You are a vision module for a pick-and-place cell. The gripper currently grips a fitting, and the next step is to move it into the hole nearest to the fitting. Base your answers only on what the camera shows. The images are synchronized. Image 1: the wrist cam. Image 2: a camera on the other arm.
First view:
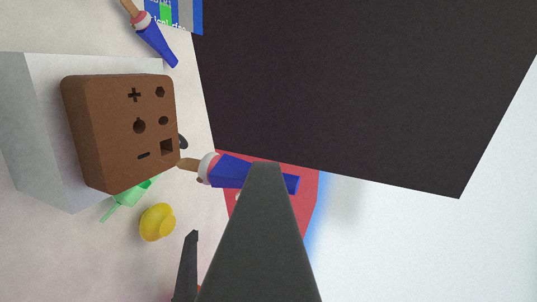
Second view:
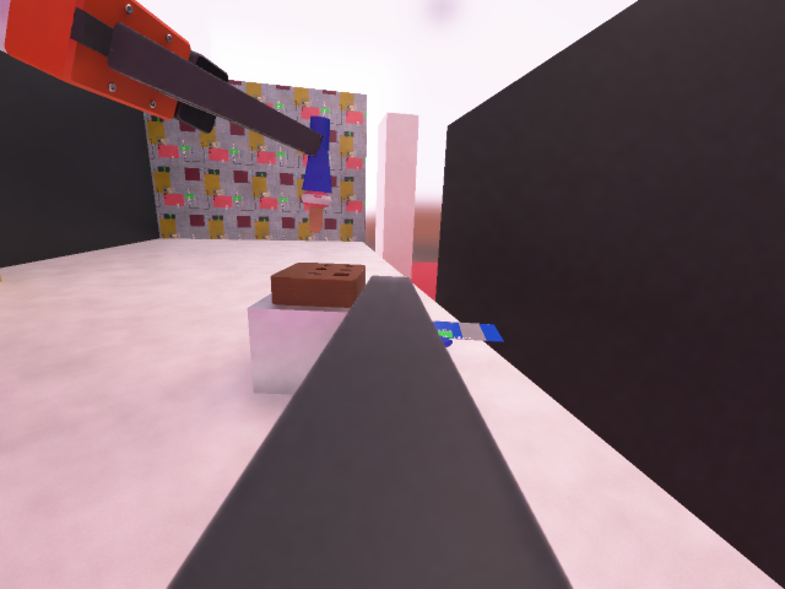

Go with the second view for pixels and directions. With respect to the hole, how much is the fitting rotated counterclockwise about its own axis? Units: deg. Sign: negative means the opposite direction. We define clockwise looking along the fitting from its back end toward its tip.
18.6

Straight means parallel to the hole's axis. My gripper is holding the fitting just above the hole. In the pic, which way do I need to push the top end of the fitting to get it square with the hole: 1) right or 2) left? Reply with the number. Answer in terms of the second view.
2

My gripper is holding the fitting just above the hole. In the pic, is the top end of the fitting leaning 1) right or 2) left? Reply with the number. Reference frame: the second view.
1

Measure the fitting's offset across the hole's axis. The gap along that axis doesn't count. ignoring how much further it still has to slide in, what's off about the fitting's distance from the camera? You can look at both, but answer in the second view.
it's too far

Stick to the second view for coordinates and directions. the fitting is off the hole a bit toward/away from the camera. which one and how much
away, 1 mm

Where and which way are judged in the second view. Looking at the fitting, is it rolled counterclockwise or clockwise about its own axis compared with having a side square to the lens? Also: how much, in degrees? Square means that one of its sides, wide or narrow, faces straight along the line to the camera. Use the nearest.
Unclear from this view: somewhere between 22.0° clockwise and 19.0° counterclockwise. A closer look or another angle would help.

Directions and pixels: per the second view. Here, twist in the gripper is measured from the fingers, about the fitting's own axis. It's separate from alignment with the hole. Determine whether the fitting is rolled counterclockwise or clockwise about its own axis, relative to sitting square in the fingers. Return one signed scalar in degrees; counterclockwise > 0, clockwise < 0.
18.6
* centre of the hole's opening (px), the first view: x=143, y=155
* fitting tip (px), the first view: x=178, y=162
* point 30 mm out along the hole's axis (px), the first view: x=179, y=164
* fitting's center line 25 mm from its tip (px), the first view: x=214, y=169
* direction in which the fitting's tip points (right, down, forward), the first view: [-0.94, -0.15, 0.30]
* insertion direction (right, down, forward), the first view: [-0.92, -0.18, 0.36]
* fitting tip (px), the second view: x=314, y=232
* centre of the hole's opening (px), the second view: x=314, y=273
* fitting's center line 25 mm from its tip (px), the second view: x=316, y=196
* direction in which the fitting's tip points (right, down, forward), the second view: [-0.10, 0.97, 0.24]
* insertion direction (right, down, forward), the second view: [-0.03, 0.97, 0.24]
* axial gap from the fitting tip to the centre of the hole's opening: 29 mm
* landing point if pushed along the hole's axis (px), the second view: x=315, y=273
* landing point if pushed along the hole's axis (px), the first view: x=144, y=153
